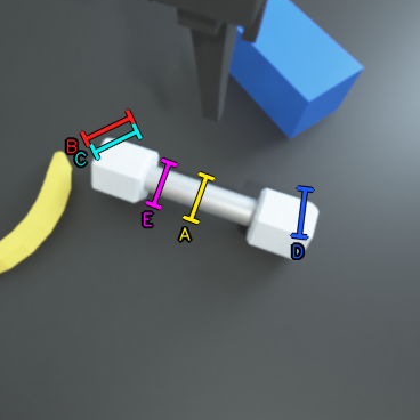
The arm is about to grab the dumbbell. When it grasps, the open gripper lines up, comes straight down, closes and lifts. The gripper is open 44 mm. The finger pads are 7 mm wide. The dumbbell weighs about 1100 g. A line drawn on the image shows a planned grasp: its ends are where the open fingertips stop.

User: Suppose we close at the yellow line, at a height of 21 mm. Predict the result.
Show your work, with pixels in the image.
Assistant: Open fingertips: (190, 219) and (206, 176)
Way in: clear.
The fingers overlap it by 15 mm from their tips.
Width at the pads: 23 mm
Once gripped, the pads press on it head-on.
Weight: about 1100 g
Center of mass: (200, 195), 1 mm horizontally from the middle of where it's gripped
The pads can hold that.
Answer: It's held firmly, and lifts cleanly.
